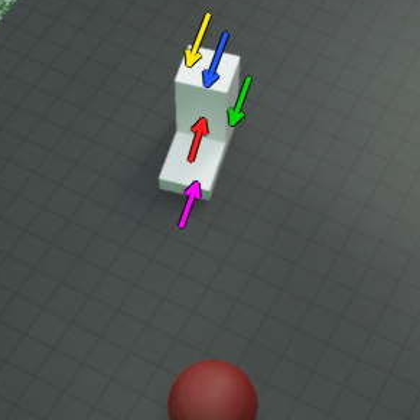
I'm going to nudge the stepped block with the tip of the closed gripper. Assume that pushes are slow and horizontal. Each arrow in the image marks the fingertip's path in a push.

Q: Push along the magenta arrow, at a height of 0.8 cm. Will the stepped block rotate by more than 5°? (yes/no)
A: no
